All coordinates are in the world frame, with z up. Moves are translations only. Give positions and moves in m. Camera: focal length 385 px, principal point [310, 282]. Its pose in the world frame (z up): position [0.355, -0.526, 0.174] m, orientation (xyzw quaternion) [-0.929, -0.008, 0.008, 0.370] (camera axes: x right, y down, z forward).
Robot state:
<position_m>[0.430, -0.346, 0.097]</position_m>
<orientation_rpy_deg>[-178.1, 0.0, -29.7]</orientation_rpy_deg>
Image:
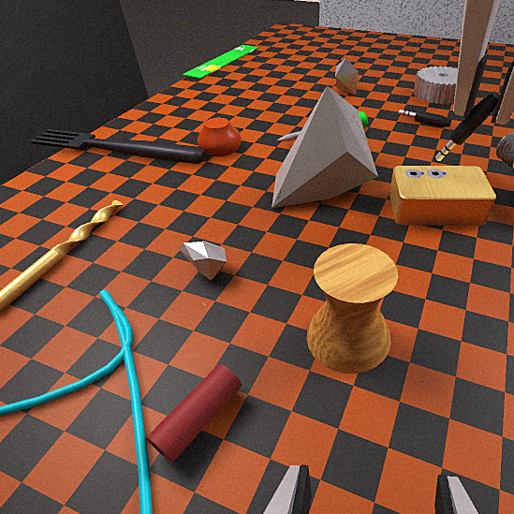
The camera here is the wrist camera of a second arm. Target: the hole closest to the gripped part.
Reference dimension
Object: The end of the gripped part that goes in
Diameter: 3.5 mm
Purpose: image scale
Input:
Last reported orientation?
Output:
[-178.1, 0.0, -29.7]
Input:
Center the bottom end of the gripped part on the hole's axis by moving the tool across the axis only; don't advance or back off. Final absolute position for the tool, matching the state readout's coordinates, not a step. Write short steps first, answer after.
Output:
Now at [0.430, -0.346, 0.097]
Move by [0.001, 0.000, 0.000]
x: 0.430 + 0.001 = 0.431
y: -0.346 + 0.000 = -0.346
z: 0.097 + 0.000 = 0.097
So: [0.431, -0.346, 0.097]
